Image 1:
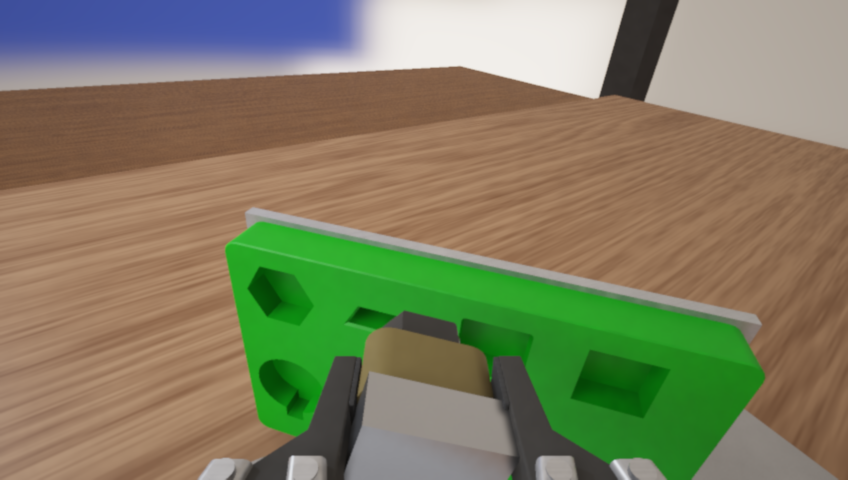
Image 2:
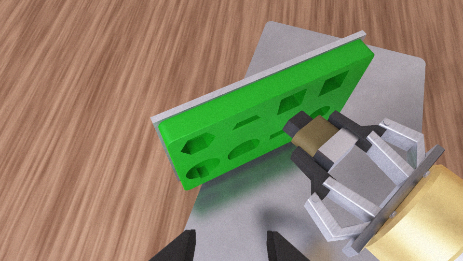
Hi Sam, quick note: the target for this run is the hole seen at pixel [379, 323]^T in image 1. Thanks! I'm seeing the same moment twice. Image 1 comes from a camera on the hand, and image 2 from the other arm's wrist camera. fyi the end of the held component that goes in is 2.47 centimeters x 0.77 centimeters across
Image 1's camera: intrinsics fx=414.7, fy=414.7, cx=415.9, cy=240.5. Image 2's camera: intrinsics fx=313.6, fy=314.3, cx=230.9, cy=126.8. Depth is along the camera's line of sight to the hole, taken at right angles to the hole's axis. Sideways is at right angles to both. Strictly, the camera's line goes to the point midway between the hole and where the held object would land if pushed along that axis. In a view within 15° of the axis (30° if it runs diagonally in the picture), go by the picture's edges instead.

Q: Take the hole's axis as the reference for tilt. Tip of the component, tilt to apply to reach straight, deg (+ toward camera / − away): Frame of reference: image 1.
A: 7°
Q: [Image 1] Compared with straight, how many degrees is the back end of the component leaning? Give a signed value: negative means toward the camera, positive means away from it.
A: -7°
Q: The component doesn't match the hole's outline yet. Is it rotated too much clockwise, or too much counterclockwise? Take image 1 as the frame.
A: It's rotated too much clockwise.
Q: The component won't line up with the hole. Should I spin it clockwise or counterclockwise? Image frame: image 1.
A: Spin it 13° counterclockwise.
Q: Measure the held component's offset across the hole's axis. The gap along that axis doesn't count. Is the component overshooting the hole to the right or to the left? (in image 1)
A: right
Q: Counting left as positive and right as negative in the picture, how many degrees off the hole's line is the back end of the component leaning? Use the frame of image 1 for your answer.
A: -15°
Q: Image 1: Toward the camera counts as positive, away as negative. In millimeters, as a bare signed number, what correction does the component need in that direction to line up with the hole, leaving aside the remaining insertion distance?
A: -34.6
